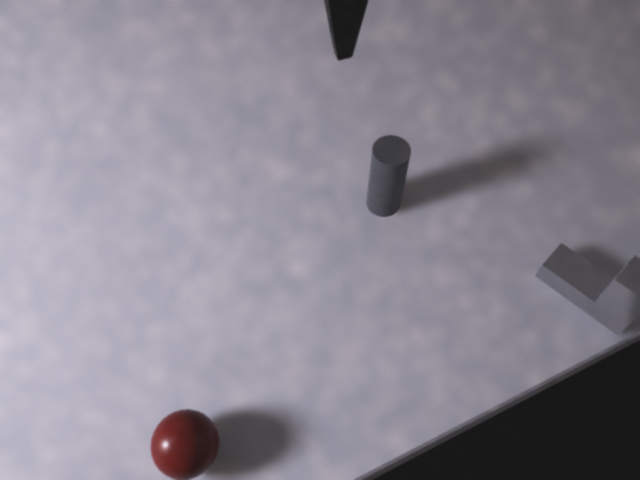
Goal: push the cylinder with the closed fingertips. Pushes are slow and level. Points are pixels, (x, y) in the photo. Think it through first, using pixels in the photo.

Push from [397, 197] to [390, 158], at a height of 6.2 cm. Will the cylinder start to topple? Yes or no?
Center of mass: [387, 177]
The push is 6.2 cm up, and the edge of the base is 1.4 cm past the center of mass.
Tipping takes table friction over about 0.2, and most tables have more.
Answer: Yes
